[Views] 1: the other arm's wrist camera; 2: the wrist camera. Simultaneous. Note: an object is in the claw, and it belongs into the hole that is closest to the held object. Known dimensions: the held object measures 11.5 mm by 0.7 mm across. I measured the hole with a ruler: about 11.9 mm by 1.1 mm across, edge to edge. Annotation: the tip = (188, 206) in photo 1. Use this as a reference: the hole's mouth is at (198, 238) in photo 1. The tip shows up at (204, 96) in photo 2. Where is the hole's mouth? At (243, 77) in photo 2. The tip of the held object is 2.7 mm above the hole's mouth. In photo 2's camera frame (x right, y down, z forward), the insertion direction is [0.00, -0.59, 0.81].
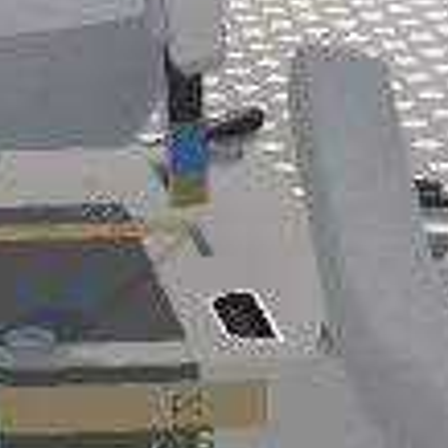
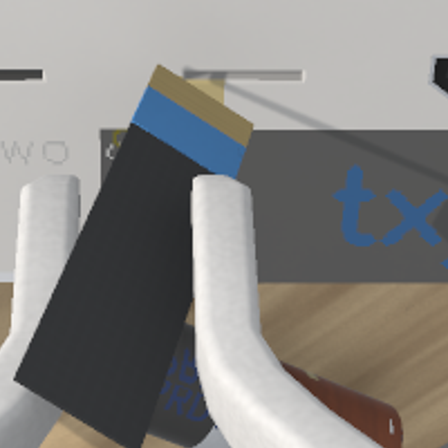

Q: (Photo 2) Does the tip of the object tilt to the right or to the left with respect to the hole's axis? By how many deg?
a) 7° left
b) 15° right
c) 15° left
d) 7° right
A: b
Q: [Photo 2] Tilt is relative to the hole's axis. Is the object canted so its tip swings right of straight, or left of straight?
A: Right
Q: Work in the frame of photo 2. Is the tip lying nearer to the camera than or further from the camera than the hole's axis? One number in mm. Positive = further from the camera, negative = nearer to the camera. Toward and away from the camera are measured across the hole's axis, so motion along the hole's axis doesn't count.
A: 0
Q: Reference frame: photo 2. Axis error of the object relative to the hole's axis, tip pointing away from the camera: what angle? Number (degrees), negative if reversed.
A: 2
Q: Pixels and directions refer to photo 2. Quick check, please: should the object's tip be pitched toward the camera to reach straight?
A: Yes
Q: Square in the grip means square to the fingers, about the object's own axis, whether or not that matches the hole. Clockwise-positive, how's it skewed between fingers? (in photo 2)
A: +29°
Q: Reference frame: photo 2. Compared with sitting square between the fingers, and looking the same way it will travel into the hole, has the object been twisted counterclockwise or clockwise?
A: clockwise
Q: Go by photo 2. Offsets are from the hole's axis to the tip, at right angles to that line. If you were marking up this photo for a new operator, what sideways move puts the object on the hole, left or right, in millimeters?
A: Right, 4 mm
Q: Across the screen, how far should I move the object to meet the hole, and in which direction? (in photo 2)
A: 4 mm to the right
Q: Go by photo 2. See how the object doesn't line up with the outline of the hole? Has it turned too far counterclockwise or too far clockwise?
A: clockwise
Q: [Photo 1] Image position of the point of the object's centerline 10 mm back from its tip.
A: (186, 121)
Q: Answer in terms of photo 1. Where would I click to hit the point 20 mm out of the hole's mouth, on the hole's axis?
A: (198, 72)
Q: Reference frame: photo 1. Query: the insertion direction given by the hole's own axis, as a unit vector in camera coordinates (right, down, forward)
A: [0.03, 0.98, 0.18]
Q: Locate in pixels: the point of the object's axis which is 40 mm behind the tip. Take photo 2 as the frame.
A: (93, 374)
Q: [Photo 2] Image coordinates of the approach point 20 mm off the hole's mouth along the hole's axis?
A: (255, 204)
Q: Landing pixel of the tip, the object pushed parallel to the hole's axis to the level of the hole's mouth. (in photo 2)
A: (203, 80)
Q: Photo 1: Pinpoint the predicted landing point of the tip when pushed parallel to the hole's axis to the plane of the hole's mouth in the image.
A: (188, 228)
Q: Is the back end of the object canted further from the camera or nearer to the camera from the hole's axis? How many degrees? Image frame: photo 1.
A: further, 15°
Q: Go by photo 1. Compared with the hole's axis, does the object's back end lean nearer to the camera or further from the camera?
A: further
